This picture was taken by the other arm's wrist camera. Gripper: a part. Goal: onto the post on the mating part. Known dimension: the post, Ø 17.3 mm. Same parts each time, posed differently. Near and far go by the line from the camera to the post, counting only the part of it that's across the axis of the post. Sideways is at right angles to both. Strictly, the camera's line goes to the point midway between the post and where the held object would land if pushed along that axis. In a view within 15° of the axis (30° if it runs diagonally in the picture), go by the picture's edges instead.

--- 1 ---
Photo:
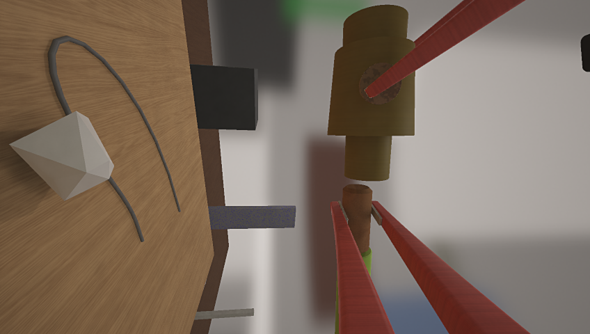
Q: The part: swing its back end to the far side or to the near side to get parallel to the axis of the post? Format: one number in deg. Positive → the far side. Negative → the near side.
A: 0
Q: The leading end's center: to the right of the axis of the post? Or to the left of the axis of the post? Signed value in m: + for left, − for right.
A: -0.0044
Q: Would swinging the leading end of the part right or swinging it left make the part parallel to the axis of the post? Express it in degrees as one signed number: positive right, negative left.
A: 0
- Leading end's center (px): (365, 176)

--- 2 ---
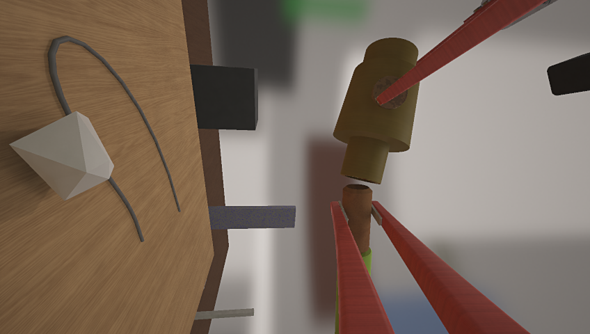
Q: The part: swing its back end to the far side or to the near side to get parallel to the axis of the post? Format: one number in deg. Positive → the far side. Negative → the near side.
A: -16
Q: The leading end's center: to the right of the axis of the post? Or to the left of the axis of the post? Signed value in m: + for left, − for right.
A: -0.0011
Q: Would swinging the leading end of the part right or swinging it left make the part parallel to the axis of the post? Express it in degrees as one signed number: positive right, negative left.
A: 11
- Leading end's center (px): (359, 179)

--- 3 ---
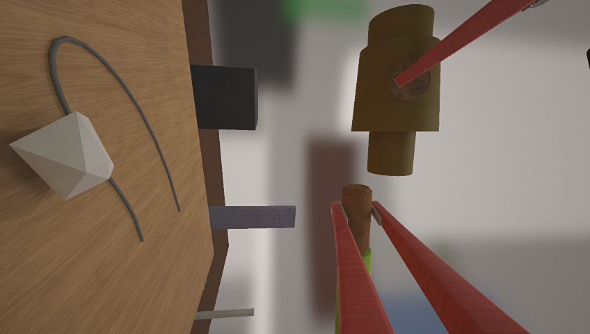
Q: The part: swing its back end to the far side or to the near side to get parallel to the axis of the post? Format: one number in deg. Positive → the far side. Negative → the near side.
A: 0
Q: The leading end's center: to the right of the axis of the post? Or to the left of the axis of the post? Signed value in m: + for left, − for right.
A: -0.0168
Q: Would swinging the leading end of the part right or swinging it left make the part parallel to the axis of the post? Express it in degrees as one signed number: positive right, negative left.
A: 0
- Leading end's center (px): (388, 172)

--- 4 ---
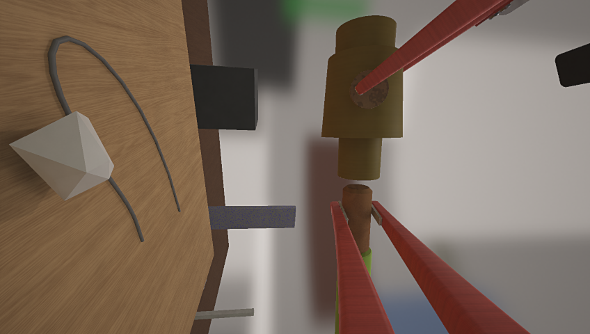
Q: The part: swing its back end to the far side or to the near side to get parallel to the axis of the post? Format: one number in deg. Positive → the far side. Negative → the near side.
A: 0
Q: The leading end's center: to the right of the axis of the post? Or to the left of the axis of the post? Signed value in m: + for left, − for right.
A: 0.0000
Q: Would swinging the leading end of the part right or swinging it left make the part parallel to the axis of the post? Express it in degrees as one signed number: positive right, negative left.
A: 0
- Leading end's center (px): (358, 176)

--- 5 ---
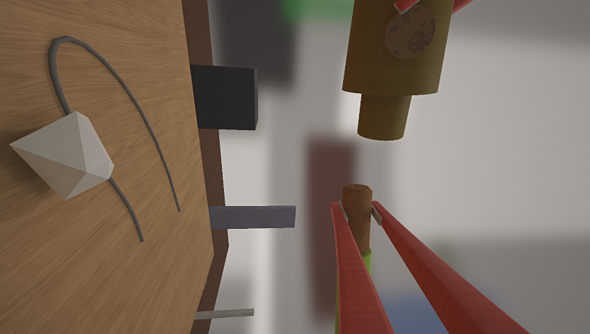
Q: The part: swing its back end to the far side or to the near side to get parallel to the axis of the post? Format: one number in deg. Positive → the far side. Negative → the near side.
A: 16
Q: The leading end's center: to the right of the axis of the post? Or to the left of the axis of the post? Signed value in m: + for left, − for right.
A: -0.0104
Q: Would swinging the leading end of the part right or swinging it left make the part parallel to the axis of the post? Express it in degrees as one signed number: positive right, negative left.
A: 4
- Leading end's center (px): (379, 133)

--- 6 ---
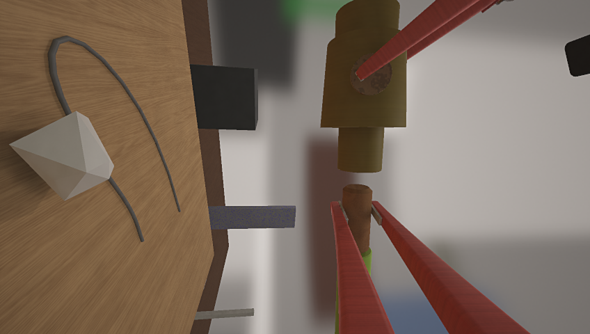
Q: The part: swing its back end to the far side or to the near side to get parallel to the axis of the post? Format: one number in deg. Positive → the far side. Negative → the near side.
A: 0
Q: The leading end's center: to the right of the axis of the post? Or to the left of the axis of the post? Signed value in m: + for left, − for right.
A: -0.0003
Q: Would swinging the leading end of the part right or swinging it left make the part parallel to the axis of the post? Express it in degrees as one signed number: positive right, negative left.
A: 0
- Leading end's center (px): (358, 168)

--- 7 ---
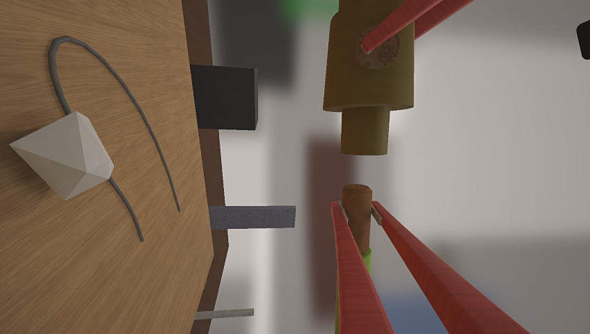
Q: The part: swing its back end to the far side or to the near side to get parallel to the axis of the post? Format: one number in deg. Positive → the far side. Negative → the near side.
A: 0
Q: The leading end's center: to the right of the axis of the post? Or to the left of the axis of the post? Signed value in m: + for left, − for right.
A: -0.0021
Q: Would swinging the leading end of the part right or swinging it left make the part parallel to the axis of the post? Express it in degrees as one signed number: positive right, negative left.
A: 0
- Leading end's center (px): (363, 153)
